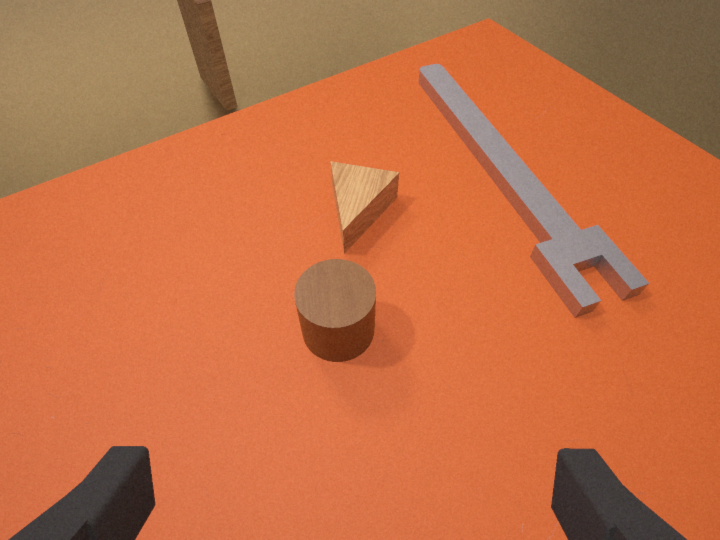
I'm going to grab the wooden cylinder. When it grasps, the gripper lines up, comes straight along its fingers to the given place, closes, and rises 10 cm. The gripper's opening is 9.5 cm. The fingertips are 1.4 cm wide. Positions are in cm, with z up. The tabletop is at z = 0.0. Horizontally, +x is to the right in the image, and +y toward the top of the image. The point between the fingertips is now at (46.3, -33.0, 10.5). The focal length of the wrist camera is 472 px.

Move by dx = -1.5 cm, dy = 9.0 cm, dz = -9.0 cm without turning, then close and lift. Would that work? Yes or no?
Yes

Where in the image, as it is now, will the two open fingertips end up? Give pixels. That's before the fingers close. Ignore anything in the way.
(233, 325) and (421, 326)

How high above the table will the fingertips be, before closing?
1.5 cm
